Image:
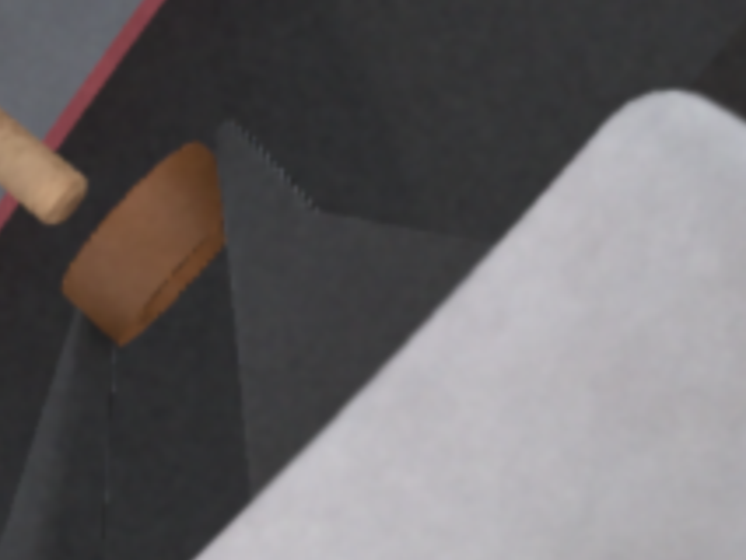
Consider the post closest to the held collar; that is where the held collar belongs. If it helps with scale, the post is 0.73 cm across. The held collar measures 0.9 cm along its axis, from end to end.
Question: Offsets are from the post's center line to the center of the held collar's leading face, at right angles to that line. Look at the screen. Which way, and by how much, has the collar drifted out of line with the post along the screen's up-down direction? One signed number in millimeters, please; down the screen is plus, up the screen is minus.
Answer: -4 mm
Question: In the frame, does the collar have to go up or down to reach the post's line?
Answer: It has to go down in the frame.
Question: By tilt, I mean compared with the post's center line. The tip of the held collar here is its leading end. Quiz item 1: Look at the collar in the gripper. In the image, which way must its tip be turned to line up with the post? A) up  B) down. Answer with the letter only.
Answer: B
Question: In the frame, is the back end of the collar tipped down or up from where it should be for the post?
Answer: down
